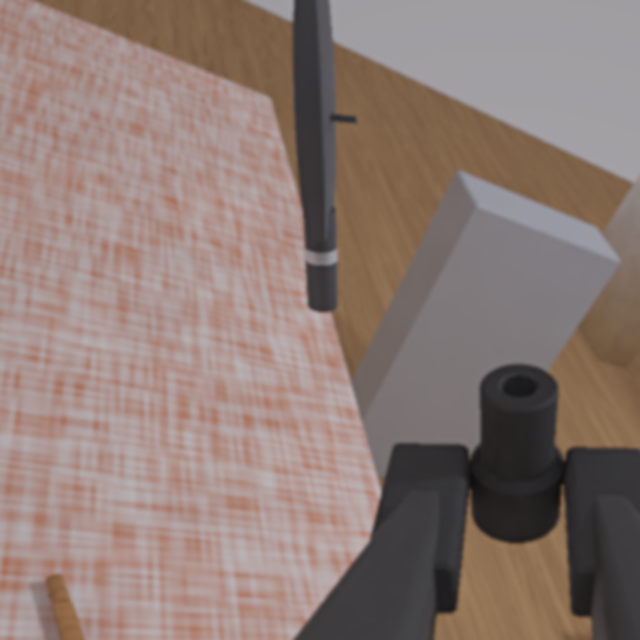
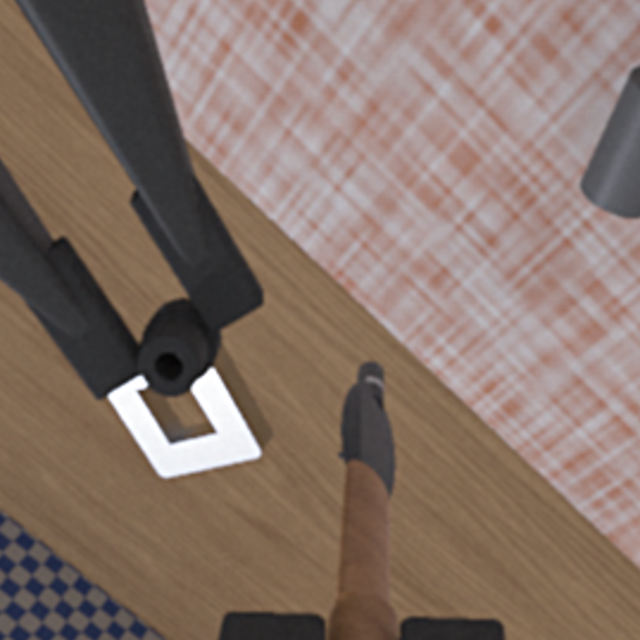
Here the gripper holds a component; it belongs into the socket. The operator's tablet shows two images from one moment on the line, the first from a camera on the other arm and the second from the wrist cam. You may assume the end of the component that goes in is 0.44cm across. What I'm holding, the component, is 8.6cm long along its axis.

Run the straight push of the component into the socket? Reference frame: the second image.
Not yet. Swing the component's tail end 2.6 degrees to the right and 6.9 degrees toward the top of the picture, pivoting on its tip. Shift the component 33.0 mm to the left and 1.0 mm toward the top of the picture. Then guide it straight in.
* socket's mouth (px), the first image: x=519, y=384
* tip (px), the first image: x=322, y=306
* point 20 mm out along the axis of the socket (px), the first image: x=523, y=238
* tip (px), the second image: x=370, y=373
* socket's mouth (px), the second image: x=169, y=367
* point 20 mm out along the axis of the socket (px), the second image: x=151, y=401
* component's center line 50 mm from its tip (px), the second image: x=366, y=523
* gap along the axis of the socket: 0.7 mm
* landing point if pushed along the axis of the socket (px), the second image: x=370, y=372
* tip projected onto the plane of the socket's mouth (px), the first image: x=323, y=310
